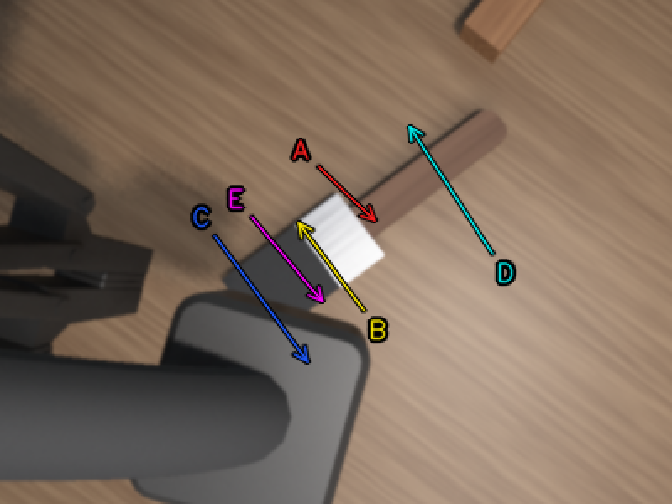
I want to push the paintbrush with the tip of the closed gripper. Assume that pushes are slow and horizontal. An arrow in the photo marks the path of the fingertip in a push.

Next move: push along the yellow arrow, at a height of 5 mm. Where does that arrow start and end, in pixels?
From (363, 310) to (299, 223)

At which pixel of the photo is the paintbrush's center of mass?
(355, 229)

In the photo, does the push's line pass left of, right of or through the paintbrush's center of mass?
Left of it

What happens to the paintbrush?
It slides, and turns clockwise by about 35° (seen from above).
